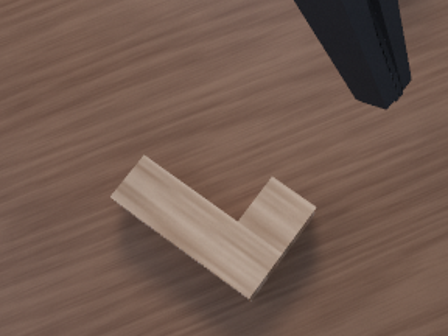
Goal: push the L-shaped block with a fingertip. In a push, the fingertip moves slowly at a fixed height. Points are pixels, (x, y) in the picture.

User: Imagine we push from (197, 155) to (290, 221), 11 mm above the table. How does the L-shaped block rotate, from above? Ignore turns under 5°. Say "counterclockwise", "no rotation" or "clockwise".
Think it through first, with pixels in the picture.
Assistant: In the picture, it goes mostly right.
The center of mass is at (217, 226).
The push's line passes above the center of mass.
Pushing right, above the center of mass, turns it clockwise.
Answer: clockwise
